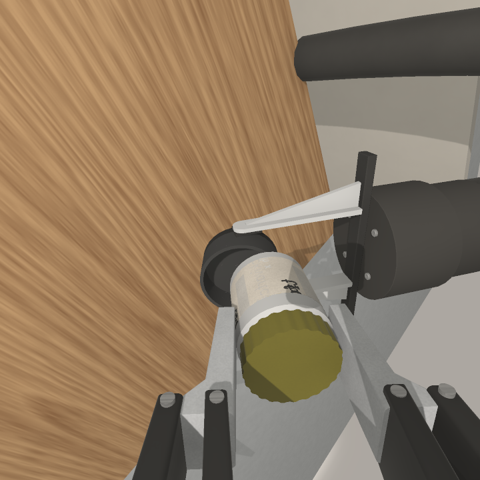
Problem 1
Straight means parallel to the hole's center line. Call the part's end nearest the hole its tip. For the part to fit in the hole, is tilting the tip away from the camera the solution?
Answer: No

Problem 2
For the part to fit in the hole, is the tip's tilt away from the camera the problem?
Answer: Yes

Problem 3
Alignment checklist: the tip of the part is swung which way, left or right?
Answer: left

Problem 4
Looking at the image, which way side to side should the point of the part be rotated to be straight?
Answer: Right

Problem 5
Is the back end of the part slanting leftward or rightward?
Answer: It slants rightward.

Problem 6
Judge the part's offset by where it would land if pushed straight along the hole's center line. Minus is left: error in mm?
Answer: 16 mm

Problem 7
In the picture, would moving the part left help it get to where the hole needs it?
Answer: Yes
